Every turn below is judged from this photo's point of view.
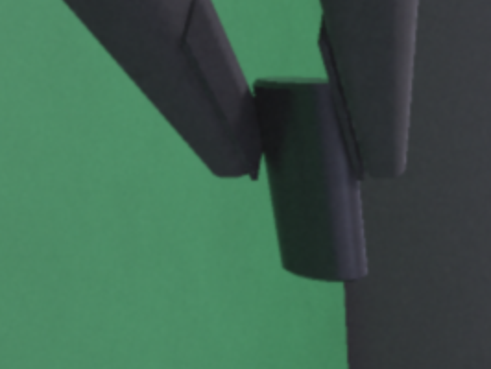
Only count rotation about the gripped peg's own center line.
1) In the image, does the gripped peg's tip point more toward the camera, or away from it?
Away

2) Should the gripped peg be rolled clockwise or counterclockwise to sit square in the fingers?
Counterclockwise

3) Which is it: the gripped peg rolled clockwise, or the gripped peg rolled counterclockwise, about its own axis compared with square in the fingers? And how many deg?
22.4° clockwise
